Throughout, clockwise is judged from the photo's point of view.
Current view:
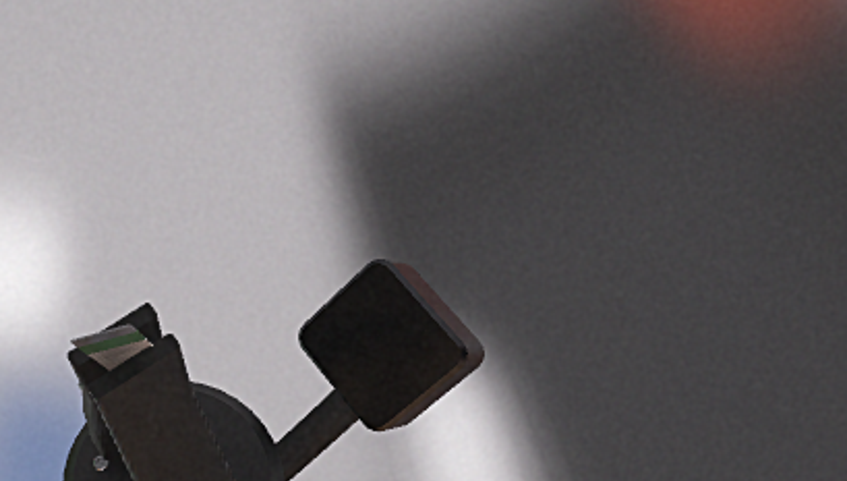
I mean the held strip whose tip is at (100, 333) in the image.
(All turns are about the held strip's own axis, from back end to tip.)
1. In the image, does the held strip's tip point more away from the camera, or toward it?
Toward
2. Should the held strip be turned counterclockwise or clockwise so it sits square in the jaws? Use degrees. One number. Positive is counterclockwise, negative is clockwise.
+24
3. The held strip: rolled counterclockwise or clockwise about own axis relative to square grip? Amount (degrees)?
24° clockwise
